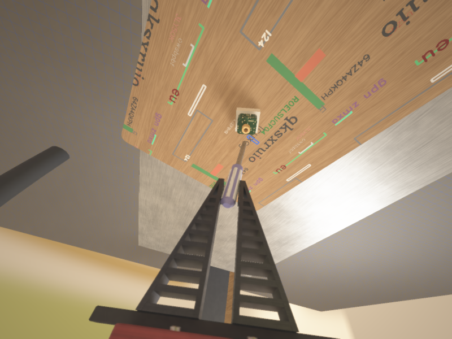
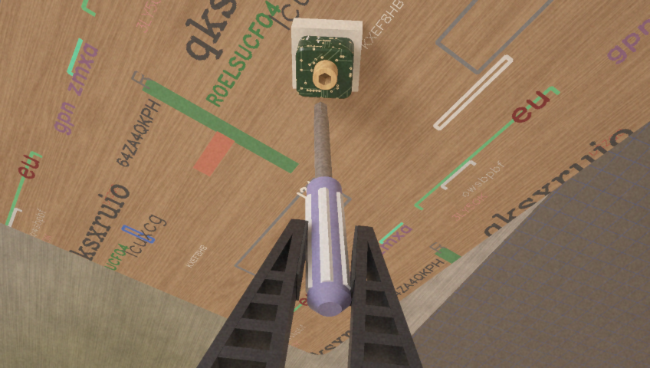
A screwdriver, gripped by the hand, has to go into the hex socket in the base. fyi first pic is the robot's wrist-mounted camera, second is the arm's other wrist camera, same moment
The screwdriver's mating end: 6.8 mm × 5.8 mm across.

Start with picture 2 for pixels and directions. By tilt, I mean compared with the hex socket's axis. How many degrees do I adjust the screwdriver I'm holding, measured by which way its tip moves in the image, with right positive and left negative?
5°

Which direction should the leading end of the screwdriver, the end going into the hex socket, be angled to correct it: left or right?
right

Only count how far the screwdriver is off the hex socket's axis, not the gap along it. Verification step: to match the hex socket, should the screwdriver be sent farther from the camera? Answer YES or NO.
YES

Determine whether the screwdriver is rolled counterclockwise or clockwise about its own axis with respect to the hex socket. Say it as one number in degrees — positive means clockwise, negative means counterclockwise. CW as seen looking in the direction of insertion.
2
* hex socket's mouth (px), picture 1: (245, 130)
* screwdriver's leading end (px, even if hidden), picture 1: (244, 142)
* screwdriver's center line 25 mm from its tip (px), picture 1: (241, 152)
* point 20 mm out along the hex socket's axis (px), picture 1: (245, 136)
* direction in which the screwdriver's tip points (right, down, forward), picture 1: [0.21, -0.62, 0.75]
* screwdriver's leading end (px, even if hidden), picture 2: (320, 107)
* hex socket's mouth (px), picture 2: (324, 79)
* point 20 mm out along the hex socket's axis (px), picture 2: (322, 98)
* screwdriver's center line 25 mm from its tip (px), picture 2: (321, 137)
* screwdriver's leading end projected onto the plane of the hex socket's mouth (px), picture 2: (324, 74)
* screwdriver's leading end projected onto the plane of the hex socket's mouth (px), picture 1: (245, 131)

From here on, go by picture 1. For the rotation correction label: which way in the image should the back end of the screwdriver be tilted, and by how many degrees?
Right, 5°

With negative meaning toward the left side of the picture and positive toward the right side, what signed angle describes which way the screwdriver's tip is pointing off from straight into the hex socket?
+5°
